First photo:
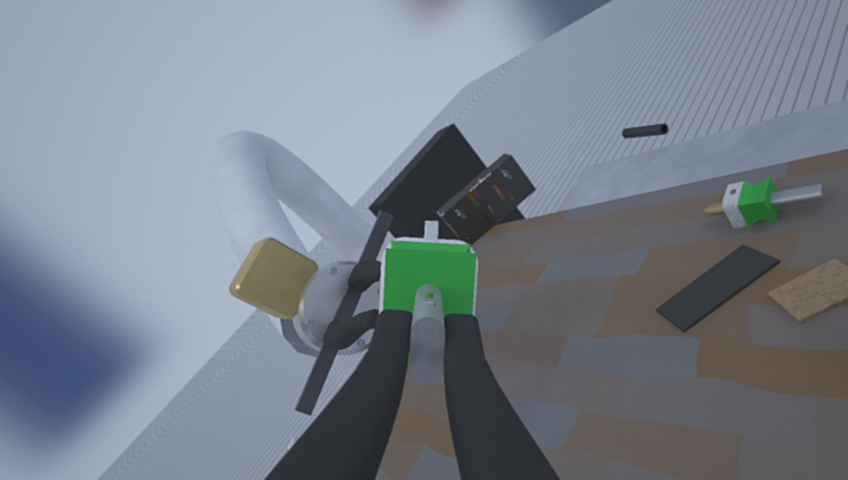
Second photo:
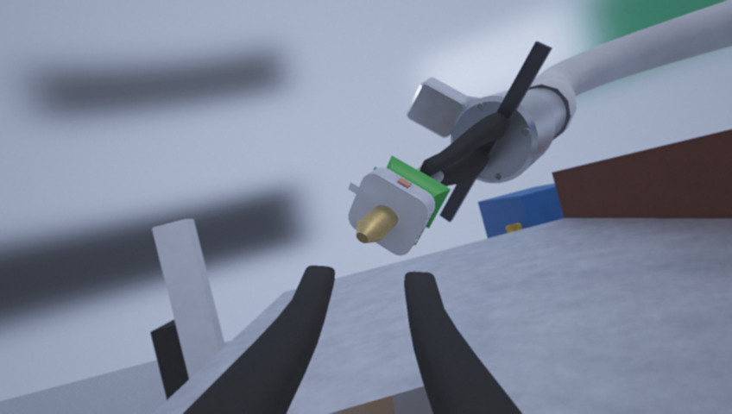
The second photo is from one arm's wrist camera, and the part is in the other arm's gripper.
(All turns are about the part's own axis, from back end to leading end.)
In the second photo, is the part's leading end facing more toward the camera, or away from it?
toward
